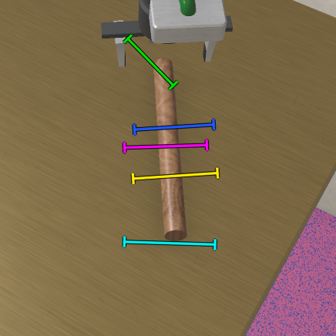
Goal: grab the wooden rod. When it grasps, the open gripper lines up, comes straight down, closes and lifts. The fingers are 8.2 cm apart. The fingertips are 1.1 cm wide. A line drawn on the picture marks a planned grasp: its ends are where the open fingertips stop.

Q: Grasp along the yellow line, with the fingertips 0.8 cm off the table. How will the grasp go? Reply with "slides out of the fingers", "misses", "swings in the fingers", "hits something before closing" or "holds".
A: holds
